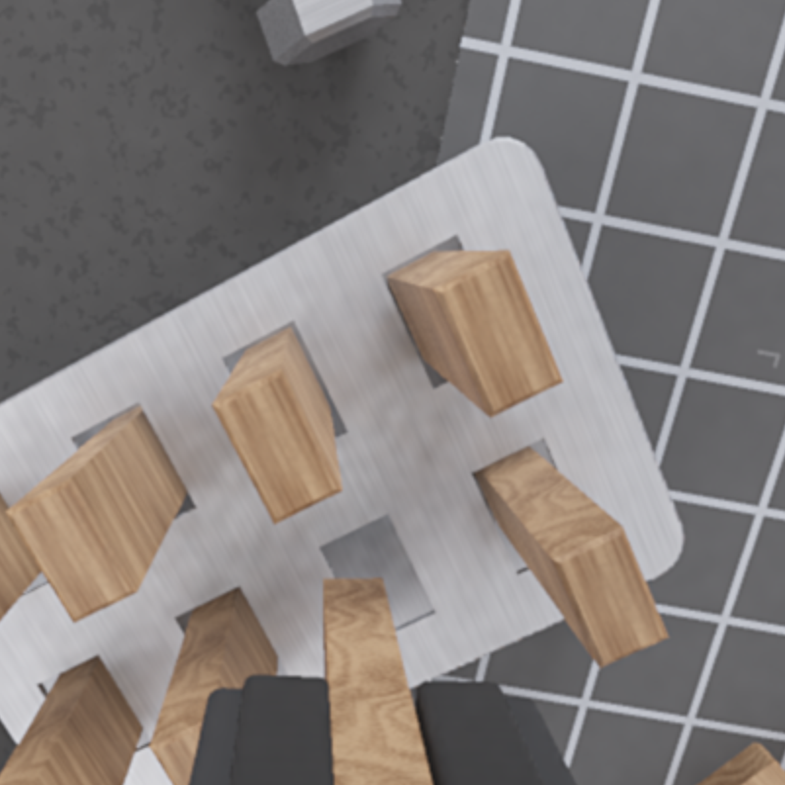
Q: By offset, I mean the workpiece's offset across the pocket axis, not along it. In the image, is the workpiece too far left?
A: Yes
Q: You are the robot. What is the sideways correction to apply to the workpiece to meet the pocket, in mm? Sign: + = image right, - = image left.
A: +5 mm
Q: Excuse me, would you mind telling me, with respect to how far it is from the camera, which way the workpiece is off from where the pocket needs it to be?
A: Too far from the camera
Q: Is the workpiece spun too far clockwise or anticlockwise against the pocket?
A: clockwise
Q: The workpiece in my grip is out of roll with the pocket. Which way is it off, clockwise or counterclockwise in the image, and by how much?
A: Clockwise, by 26°.
